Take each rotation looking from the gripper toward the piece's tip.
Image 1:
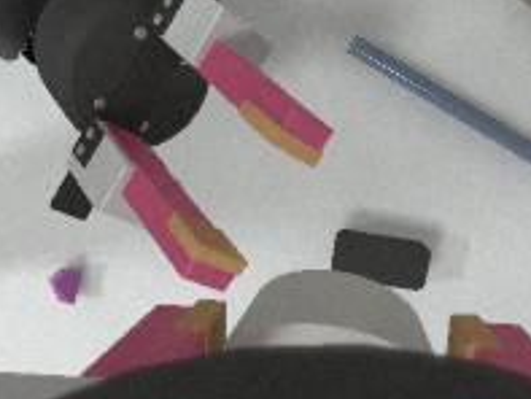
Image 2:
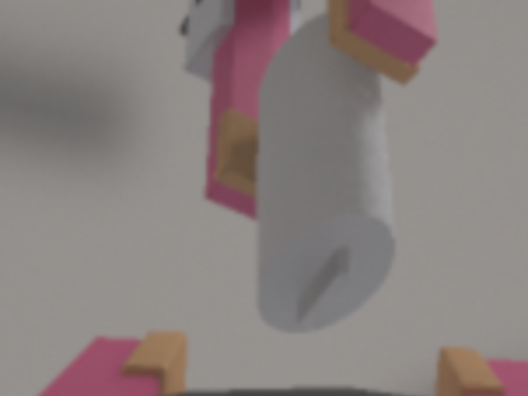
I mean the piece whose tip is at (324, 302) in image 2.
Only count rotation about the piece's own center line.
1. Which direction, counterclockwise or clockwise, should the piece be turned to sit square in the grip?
Counterclockwise
